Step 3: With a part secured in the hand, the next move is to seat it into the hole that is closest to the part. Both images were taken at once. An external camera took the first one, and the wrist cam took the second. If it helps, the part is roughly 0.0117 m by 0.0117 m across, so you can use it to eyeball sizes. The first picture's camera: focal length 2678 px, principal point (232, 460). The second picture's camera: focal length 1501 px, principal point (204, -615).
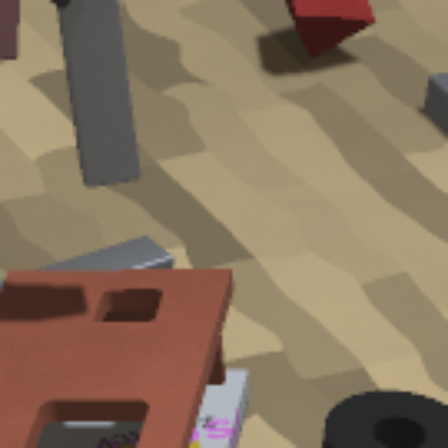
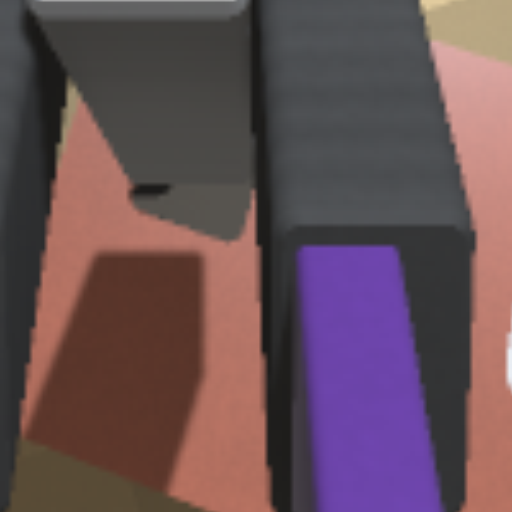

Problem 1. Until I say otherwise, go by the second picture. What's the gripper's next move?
Turn the part 17° clockwise, as seen from its back end. Then slide it straight in.
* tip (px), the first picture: (110, 172)
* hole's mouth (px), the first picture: (128, 305)
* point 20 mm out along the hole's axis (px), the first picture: (117, 223)
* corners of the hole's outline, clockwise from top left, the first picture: (103, 289), (164, 289), (153, 322), (92, 322)
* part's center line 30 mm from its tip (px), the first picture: (91, 38)
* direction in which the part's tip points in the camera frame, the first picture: [0.10, 0.82, 0.56]
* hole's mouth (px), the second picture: (199, 161)
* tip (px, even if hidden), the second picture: (190, 114)
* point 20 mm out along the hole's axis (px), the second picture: (192, 134)
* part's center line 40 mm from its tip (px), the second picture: (168, 23)
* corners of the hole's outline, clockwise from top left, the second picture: (161, 81), (273, 118), (239, 247), (123, 206)
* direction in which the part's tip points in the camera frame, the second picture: [0.03, 0.56, 0.83]
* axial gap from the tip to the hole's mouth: 32.1 mm
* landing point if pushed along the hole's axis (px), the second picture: (201, 161)
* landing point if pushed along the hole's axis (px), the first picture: (128, 306)
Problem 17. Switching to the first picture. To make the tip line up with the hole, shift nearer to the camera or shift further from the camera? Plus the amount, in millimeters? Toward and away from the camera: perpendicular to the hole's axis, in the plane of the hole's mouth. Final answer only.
further, 0.2 mm
